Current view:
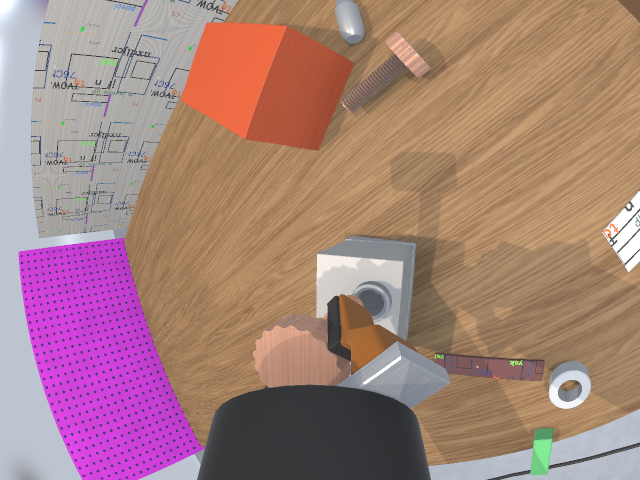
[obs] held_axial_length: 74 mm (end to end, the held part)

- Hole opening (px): x=369, y=304
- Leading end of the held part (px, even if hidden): x=351, y=307
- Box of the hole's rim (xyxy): [355, 290, 383, 317]
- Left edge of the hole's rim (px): x=355, y=302
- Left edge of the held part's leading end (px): x=339, y=305
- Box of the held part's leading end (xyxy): [340, 295, 363, 318]
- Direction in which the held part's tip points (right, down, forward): [0.38, -0.14, 0.91]
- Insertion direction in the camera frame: [0.38, -0.14, 0.91]
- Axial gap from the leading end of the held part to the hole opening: 4.4 mm
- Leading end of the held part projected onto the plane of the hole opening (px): x=353, y=304
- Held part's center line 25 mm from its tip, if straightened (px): x=337, y=323

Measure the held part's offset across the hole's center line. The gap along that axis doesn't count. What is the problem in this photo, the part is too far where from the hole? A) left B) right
A

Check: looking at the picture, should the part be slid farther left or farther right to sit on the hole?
Farther right

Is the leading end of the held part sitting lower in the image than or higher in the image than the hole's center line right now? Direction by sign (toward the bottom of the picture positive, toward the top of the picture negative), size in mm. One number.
1.5
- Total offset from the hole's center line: 9.8 mm
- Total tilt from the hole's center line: 0 degrees
